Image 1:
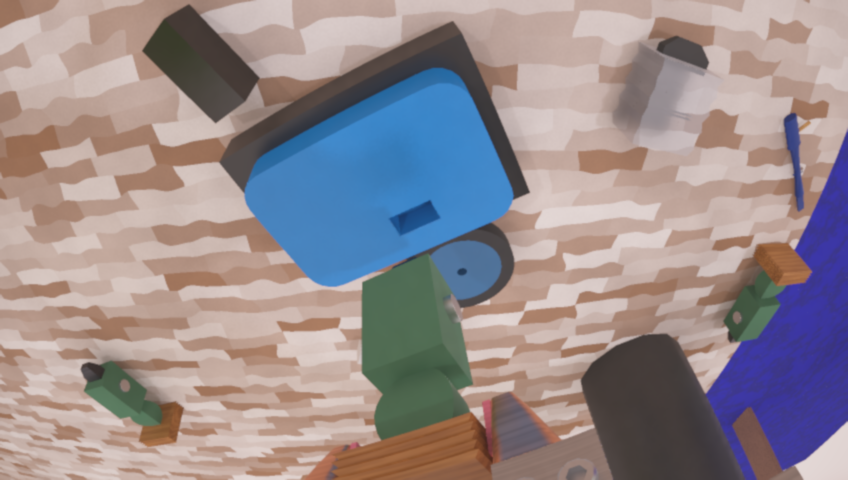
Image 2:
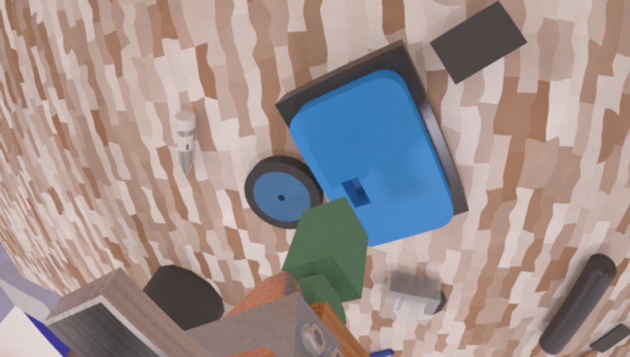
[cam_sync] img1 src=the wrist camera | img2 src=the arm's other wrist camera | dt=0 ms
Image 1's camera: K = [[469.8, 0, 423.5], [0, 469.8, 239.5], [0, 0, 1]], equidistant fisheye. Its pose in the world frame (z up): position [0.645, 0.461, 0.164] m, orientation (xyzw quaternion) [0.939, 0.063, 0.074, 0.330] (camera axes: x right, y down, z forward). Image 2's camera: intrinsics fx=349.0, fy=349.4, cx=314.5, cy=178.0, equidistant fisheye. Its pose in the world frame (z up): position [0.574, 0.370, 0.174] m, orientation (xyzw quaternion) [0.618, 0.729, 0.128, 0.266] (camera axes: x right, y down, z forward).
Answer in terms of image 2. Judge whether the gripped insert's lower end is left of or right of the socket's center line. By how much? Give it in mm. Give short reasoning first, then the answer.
Tip at (339,207), socket at (356,193)
Gap along the axis ≈ 18.3 mm
Pushed straight in, it lands at (345,185)
Its miss has a component of 11.8 px left
Scale that way ≈ 2.05 px/mm
Offset = 11.8 / 2.05 = 5.8 mm
Answer: Left, 5.8 mm
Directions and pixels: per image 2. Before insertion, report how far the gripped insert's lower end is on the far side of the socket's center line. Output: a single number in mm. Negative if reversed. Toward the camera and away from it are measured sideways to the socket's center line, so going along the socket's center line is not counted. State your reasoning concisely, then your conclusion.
Image 2: tip at (339,207), socket at (356,193)
Image 1: tip at (407,265), socket at (414,218)
Let g be the gap along the axis, d the offset away from image 2's camera, and s the offset to the right in image 2
s ≈ -5.8 mm
In image 2 it looks 7.9 mm out along the axis: 0.57 g + 0.82 d + 0.02 s = 7.9
In image 1 it looks -4.6 mm across the axis (right is positive): 0.95 d + 0.32 s = -4.6
Solving: g = 18.2 mm, d = -2.9 mm
Answer: -2.9
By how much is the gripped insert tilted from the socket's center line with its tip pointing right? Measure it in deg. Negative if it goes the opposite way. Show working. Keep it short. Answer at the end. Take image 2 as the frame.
Tip at (339,207)
50 mm back along its center line: (319,294)
If it were straight, that would be at (312,294)
The difference has a component of 6.6 px right
At about 2.99 px/mm, that's 6.6 / 2.99 = 2.2 mm
Its back end leans asin(2.2 / 50) = 3° that way, so its tip points left
Answer: -3
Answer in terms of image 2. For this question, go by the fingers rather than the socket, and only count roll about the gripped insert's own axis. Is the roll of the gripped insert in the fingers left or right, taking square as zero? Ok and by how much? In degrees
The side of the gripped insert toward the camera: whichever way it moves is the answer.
0 deg
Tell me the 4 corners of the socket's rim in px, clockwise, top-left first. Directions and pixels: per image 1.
(388,219), (430,200), (440,218), (400,236)
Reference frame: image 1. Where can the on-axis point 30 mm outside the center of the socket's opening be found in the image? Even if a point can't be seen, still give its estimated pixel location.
(423,278)
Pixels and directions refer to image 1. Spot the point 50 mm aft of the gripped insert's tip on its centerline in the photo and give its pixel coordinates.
(420,394)
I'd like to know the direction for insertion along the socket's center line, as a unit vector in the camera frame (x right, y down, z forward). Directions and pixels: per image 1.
[-0.10, -0.63, 0.77]
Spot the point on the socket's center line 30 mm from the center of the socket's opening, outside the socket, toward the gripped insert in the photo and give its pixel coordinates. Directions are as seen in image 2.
(346,232)
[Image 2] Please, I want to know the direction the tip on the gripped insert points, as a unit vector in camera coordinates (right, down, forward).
[0.18, -0.51, 0.84]
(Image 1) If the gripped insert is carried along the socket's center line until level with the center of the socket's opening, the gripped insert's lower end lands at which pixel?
(403,230)
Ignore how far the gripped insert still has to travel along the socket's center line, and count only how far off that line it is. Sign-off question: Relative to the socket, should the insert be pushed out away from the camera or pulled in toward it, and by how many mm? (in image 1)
In toward the camera, 4.6 mm
